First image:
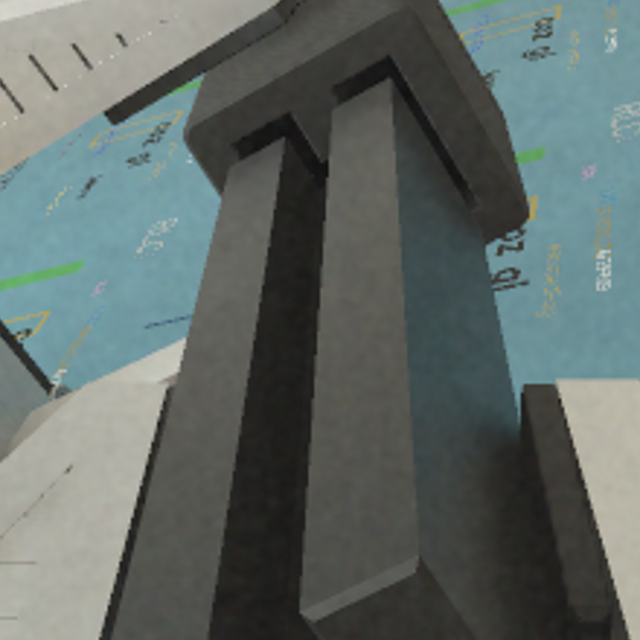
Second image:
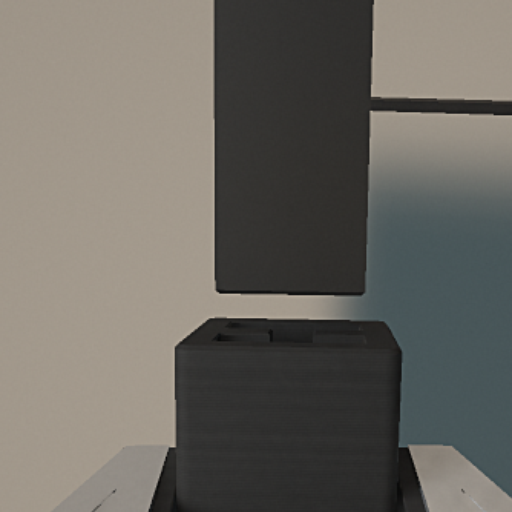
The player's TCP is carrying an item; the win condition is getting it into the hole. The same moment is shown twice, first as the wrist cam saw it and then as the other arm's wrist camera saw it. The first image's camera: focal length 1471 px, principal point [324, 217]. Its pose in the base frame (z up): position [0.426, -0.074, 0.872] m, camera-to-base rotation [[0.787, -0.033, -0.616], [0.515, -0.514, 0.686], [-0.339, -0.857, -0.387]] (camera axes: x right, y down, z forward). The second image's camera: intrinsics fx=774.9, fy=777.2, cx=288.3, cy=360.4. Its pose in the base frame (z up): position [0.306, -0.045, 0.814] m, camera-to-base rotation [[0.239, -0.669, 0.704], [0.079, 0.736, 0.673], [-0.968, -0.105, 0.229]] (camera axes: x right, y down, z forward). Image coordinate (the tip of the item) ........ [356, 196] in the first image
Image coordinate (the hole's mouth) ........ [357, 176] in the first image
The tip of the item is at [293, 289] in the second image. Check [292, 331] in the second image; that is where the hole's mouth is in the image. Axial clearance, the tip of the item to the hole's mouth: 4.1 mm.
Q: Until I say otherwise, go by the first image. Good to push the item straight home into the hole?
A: Yes. It's lined up and straight, so guide it straight in.

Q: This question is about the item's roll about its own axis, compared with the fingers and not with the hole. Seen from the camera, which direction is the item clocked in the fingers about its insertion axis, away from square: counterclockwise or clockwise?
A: counterclockwise

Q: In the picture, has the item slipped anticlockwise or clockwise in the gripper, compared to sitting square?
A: anticlockwise
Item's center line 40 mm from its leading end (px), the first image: [352, 504]
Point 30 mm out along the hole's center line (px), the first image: [352, 364]
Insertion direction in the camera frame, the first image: [0.03, -0.37, 0.93]
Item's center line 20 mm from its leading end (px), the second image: [296, 69]
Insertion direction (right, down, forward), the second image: [-0.01, 0.98, 0.18]
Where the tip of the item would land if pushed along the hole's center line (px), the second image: [292, 331]
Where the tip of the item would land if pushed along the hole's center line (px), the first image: [356, 177]
